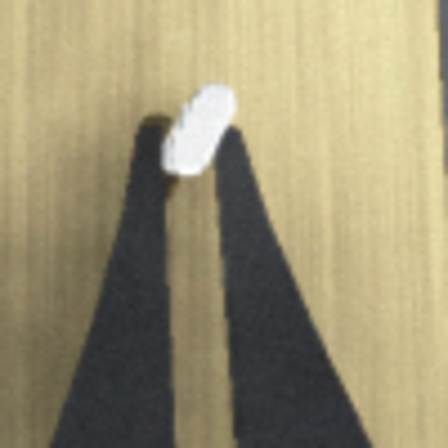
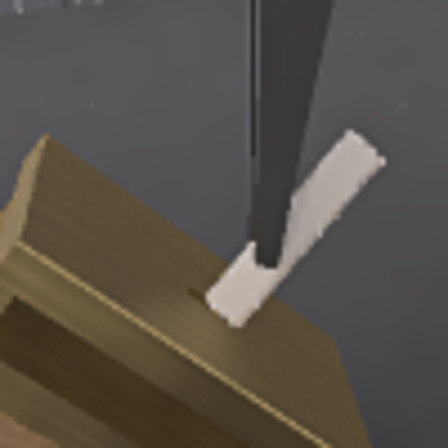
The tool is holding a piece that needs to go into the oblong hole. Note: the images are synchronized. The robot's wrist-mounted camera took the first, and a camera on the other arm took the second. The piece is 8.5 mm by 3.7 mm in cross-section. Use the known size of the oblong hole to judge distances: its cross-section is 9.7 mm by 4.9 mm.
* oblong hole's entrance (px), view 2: (207, 303)
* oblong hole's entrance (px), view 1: (157, 158)
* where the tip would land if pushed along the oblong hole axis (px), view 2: (219, 316)
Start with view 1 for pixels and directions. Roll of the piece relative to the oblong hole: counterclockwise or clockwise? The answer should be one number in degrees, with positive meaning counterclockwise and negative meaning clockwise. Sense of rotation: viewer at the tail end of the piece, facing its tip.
-29
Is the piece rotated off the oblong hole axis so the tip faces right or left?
right
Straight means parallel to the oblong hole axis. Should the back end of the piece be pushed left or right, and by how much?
Right, 3°
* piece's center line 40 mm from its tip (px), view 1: (201, 127)
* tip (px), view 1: (186, 136)
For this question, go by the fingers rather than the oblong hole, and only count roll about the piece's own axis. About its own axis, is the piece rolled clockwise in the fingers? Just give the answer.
yes
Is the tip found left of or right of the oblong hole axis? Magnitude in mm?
right, 3.3 mm
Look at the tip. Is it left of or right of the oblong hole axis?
right
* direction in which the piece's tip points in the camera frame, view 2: [-0.67, 0.73, 0.14]
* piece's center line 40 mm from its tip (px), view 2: (364, 148)
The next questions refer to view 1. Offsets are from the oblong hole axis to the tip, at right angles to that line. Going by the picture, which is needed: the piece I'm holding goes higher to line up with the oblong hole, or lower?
lower
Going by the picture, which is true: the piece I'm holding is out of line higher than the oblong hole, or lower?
higher
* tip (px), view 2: (221, 313)
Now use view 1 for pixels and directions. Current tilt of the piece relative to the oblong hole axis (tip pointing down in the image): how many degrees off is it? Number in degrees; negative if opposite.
3
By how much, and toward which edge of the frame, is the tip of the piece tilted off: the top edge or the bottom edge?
3° toward the bottom edge
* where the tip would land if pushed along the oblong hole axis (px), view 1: (185, 136)
